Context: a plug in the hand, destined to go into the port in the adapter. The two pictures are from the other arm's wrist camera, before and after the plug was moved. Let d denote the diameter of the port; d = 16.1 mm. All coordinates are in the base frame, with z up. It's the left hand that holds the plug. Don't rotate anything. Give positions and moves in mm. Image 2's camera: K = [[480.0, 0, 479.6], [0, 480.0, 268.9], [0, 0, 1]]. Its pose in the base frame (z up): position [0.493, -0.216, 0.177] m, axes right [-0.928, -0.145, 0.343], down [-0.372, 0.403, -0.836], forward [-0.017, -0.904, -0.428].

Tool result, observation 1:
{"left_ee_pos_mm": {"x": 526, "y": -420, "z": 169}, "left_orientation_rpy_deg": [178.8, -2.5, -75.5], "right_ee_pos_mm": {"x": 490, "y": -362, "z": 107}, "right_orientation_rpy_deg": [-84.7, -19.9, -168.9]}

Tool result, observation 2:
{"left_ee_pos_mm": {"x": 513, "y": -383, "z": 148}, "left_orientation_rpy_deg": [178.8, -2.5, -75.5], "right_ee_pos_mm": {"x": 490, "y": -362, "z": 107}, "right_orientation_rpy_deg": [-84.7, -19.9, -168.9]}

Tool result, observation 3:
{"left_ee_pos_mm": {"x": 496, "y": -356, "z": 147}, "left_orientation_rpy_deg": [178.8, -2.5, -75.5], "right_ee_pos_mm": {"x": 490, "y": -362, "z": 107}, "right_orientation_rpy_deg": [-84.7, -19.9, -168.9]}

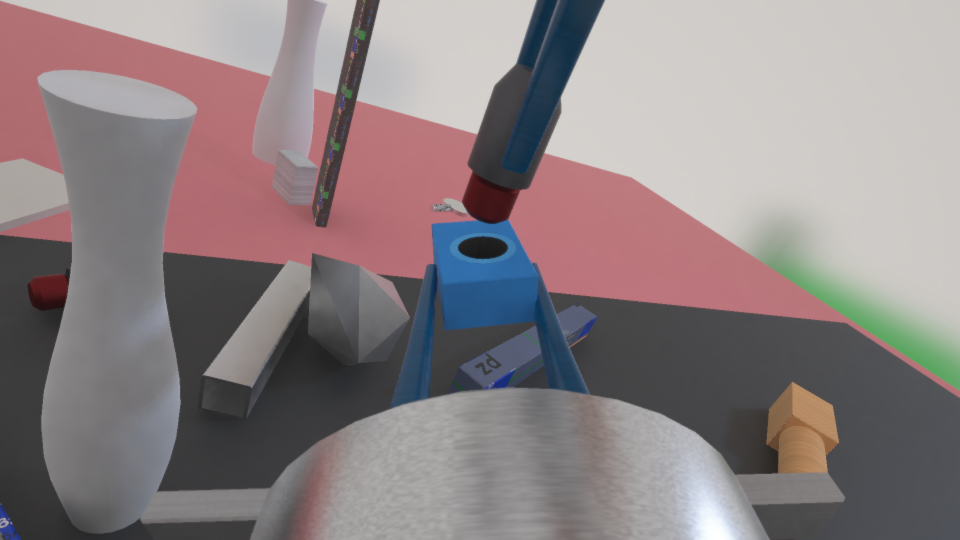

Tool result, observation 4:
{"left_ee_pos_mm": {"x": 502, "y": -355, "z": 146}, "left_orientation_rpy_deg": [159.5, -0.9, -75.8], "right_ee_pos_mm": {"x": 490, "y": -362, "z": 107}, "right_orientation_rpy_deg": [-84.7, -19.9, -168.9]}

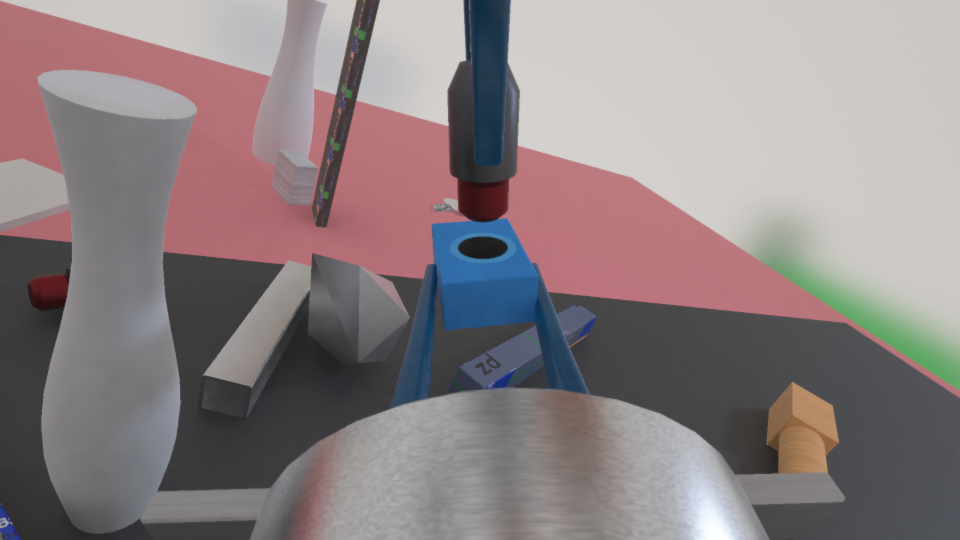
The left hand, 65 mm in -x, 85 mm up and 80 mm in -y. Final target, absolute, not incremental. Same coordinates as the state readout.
{"x": 437, "y": -435, "z": 231}
